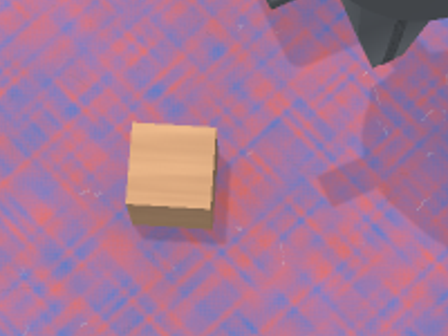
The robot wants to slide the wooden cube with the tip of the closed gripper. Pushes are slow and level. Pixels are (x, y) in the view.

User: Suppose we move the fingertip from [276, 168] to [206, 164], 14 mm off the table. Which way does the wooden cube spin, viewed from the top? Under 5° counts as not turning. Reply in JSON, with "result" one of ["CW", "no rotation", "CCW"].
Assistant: {"result": "CCW"}
